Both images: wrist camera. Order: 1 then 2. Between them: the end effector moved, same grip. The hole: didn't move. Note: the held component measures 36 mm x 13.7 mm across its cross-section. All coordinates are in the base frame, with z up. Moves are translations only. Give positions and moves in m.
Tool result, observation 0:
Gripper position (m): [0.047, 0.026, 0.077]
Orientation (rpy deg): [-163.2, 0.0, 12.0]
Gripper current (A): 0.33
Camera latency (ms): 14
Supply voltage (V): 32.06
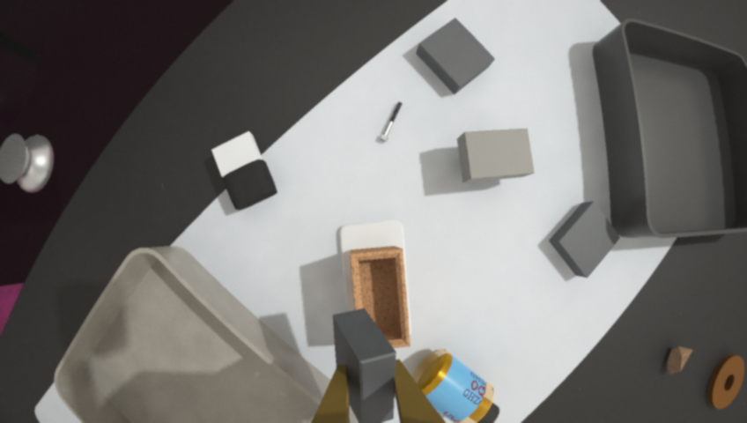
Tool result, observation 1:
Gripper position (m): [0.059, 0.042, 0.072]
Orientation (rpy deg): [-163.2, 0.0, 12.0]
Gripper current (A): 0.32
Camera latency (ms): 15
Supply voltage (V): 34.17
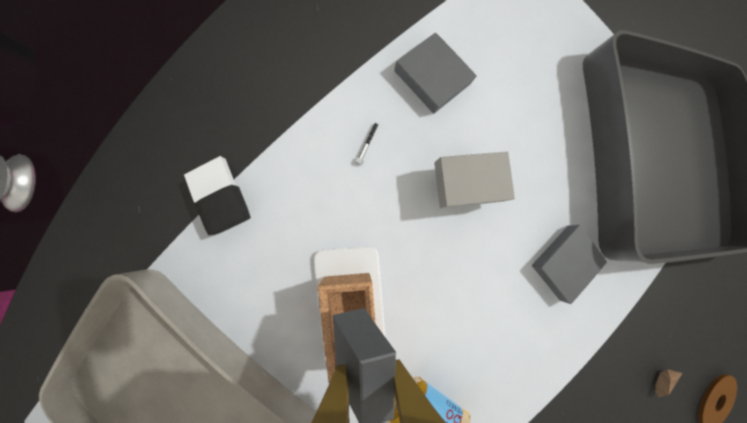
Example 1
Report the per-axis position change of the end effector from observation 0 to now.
[0.012, 0.016, -0.005]
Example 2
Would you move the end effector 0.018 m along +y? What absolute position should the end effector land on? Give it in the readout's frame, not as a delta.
[0.059, 0.060, 0.072]
